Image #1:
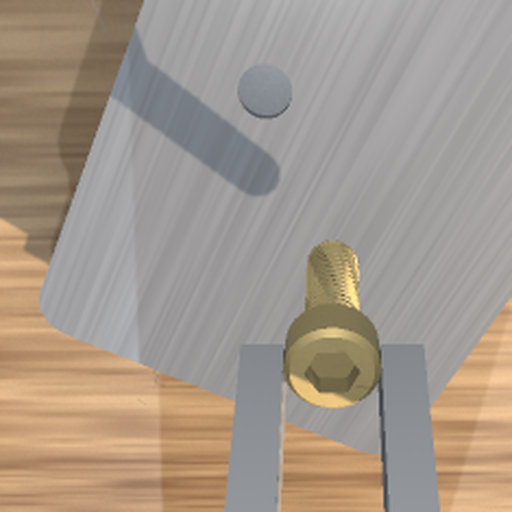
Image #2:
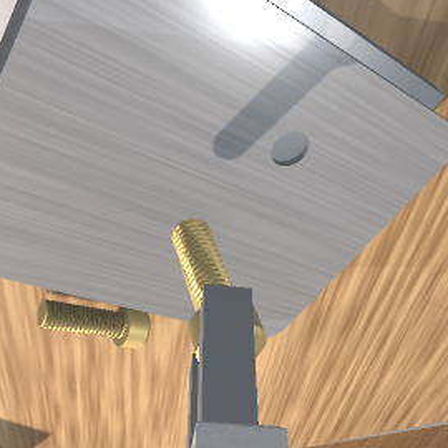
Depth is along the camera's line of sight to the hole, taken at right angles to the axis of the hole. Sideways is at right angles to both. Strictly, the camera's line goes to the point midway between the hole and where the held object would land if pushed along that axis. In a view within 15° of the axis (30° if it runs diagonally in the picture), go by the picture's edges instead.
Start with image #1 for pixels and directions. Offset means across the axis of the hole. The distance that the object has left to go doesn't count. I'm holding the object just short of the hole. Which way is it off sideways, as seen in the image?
Right.
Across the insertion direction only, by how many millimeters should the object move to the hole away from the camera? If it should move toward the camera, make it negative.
-27.4 mm
